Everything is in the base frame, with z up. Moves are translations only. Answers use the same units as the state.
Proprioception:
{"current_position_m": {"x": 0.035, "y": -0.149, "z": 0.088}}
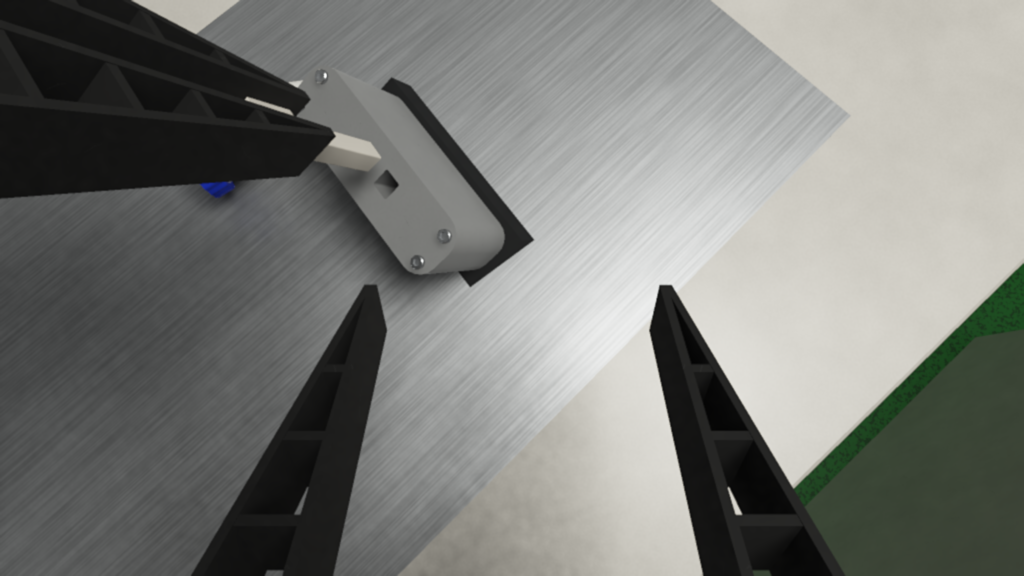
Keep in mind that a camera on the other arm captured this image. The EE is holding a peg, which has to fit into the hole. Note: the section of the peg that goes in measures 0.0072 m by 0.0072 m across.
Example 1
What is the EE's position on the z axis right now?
0.088 m
